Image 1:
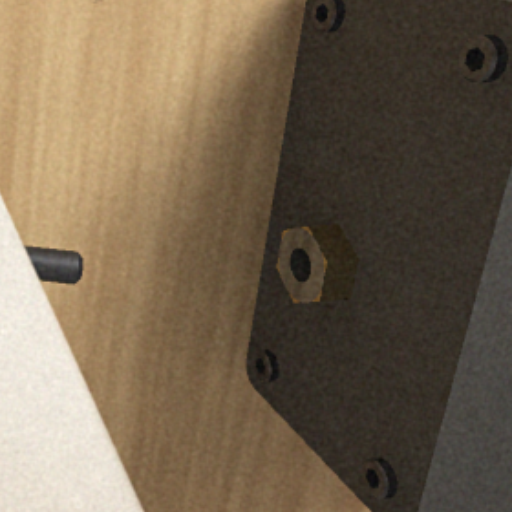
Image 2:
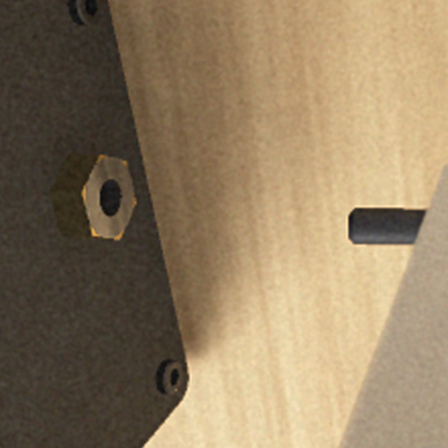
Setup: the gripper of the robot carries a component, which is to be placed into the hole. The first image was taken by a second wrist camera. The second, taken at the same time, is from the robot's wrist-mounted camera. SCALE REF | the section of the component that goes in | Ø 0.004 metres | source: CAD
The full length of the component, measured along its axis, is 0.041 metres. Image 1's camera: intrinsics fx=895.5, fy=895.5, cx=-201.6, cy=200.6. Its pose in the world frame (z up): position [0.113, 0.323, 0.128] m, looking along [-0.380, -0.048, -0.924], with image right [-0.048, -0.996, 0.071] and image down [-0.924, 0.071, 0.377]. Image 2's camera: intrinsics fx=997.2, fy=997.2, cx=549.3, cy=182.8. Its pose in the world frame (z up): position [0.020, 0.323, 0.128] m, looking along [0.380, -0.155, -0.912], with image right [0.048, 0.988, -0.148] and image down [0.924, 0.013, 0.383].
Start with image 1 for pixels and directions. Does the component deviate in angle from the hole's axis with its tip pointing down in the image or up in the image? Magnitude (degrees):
down, 11°
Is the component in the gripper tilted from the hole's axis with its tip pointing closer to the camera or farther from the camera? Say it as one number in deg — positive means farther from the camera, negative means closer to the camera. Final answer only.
-9
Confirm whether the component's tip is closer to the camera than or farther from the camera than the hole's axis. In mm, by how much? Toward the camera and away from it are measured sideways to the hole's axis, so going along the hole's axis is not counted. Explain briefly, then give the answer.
Image 1: tip at (80, 268), hole at (300, 265)
Image 2: tip at (349, 226), hole at (110, 197)
Let g be the gap along the axis, d the offset away from image 1's camera, and s the offset downward in image 1
s ≈ -1.6 mm
In image 1 it looks 22.8 mm out along the axis: 0.85 g + 0.52 d = 22.8
In image 2 it looks 2.6 mm across the axis (down is positive): -0.79 d - 0.61 s = 2.6
Solving: g = 28.1 mm, d = -2.1 mm
Answer: closer, 2.1 mm
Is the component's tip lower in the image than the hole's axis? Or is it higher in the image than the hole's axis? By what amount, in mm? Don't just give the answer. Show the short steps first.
Tip at (80, 268), hole at (300, 265)
Gap along the axis ≈ 28.0 mm
Pushed straight in, it lands at (309, 251)
Its miss has a component of 13.0 px up in the image
Scale that way ≈ 8.31 px/mm
Offset = 13.0 / 8.31 = 1.6 mm
Answer: higher, 1.6 mm
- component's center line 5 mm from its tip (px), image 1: (37, 263)
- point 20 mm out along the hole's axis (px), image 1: (140, 277)
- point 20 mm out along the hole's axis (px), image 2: (279, 200)
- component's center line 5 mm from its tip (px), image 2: (396, 226)
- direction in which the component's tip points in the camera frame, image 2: [-1.00, -0.02, -0.10]
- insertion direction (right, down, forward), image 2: [-0.99, -0.01, 0.15]
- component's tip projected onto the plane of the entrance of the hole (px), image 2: (109, 221)
